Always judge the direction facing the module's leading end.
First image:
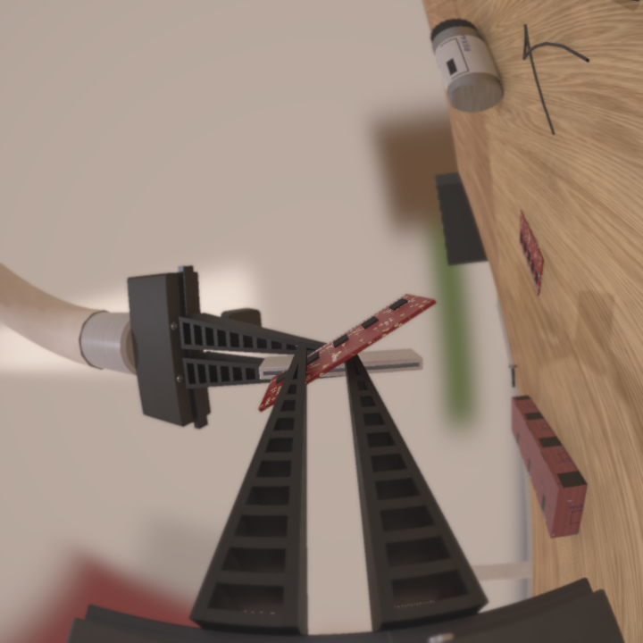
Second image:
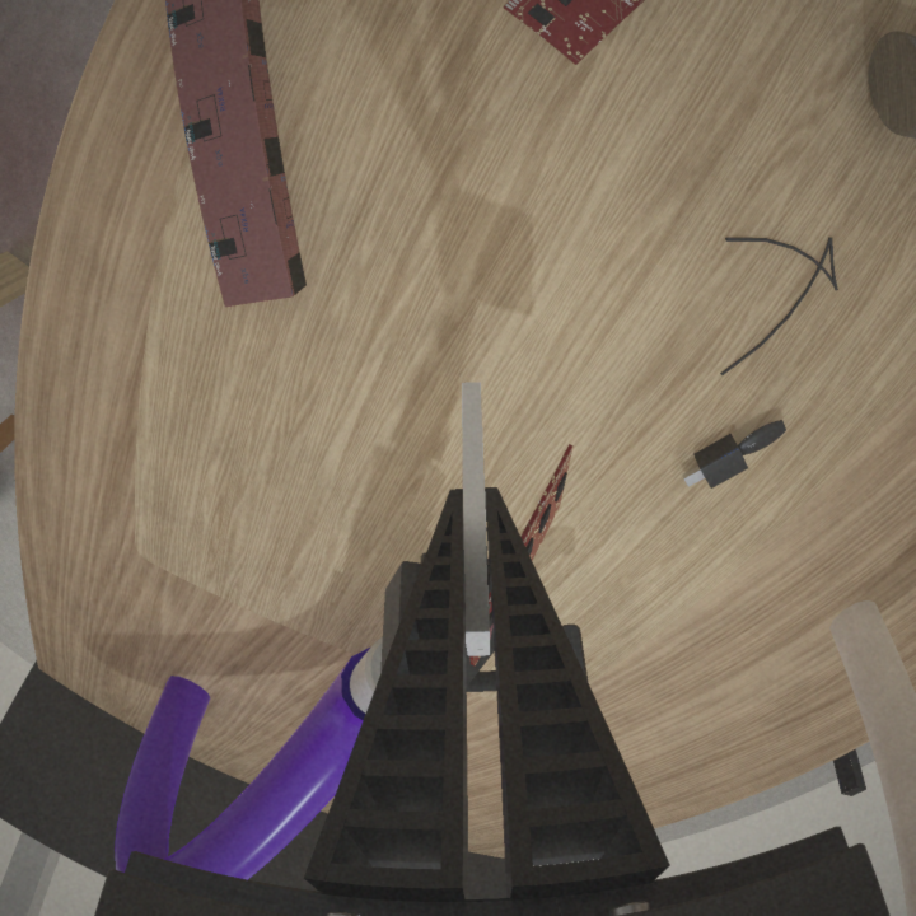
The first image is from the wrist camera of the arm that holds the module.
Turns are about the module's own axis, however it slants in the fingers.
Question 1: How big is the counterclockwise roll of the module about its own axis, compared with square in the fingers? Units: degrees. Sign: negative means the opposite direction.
-29
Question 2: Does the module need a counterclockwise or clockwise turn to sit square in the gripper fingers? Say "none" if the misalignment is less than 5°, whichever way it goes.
Counterclockwise
